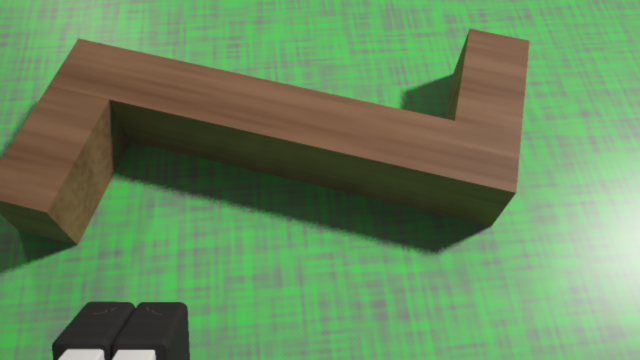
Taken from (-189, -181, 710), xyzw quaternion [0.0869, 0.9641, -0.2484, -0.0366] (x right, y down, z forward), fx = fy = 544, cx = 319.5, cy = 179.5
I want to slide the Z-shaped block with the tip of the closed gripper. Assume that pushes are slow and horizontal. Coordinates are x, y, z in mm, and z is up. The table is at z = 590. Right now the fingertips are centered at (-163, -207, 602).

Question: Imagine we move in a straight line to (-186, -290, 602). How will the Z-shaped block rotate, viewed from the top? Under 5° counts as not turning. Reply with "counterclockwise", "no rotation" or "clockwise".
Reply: clockwise

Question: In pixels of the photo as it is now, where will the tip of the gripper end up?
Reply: (221, 22)

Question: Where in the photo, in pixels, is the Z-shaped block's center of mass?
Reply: (283, 131)

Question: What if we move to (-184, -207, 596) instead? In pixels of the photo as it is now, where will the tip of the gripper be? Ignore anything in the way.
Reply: (253, 343)
